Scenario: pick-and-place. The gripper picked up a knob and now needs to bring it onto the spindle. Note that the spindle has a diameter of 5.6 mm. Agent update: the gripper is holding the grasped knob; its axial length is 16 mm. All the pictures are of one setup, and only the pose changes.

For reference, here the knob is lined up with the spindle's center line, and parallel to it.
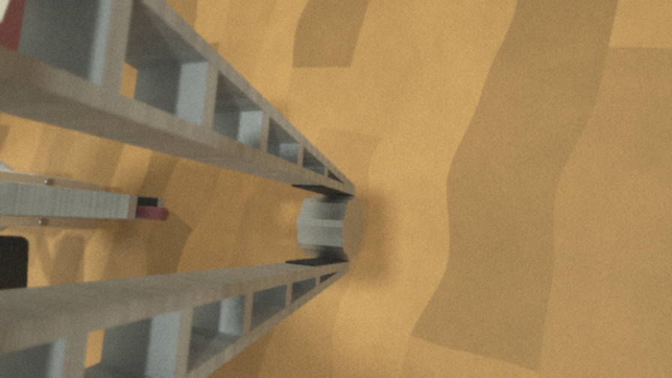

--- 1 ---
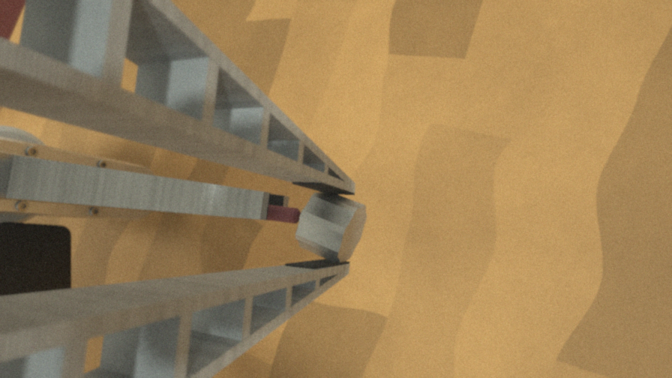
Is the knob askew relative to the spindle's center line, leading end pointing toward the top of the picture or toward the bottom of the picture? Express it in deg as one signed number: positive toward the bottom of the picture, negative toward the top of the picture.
-14

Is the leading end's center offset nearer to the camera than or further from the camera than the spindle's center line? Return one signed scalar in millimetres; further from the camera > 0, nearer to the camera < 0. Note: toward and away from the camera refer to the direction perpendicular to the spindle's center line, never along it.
0.0

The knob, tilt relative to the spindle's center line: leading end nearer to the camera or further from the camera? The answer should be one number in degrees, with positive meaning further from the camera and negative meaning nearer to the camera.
3

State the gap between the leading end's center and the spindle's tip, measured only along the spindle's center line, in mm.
5.2 mm

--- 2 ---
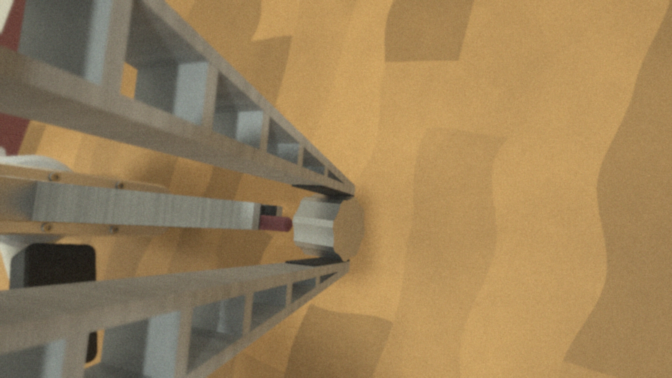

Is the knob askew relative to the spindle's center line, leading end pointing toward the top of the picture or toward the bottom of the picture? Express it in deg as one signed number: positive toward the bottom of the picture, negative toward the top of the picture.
-3

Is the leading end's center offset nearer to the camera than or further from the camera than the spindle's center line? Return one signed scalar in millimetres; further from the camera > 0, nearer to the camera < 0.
-1.2

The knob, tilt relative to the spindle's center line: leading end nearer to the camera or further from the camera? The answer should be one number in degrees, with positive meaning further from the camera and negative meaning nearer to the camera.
10

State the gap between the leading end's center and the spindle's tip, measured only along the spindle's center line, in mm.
9.1 mm

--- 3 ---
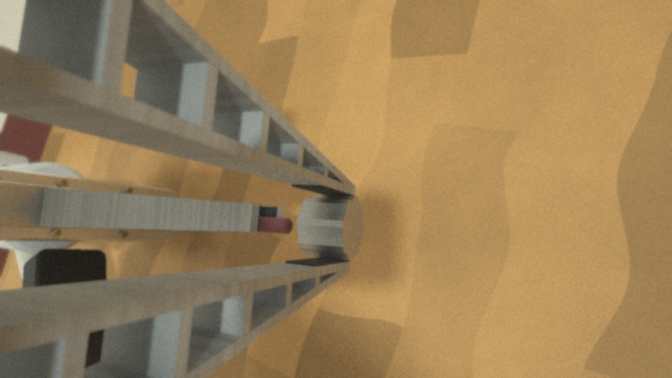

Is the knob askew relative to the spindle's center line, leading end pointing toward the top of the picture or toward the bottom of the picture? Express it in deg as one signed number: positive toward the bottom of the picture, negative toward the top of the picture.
-1

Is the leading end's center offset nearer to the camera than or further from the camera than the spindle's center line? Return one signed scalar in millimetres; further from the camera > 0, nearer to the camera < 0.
1.4

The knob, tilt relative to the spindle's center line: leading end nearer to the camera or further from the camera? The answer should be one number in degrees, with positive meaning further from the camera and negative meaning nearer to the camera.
-3

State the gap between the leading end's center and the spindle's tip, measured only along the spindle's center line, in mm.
7.4 mm

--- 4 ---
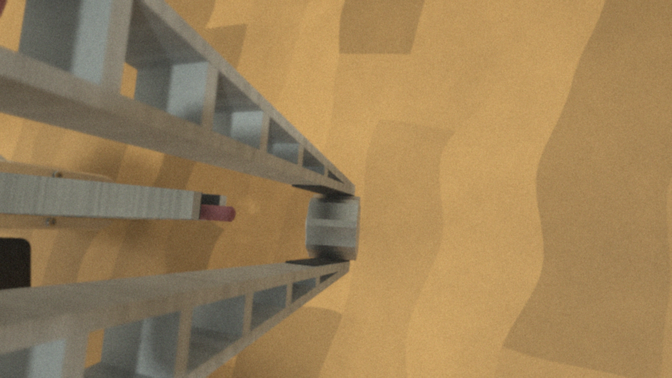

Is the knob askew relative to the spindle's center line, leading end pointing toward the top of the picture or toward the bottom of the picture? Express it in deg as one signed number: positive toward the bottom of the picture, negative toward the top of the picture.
1

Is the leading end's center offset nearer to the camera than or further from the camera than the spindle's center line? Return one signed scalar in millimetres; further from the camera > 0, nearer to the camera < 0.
4.0

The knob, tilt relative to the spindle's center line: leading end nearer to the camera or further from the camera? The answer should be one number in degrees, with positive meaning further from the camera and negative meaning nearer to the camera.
-11

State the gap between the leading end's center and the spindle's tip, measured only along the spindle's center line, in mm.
29.0 mm

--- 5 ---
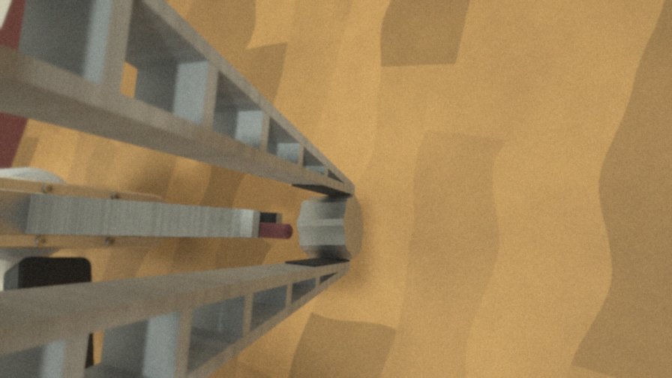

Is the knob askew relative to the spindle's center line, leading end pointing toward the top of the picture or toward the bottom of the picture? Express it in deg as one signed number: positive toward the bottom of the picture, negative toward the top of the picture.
4

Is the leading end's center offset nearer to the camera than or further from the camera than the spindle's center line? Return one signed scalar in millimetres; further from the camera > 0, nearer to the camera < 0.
-1.2

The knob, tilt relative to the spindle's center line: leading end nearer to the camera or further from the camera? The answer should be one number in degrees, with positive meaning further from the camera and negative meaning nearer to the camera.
-1

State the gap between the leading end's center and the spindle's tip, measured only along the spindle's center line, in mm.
8.4 mm
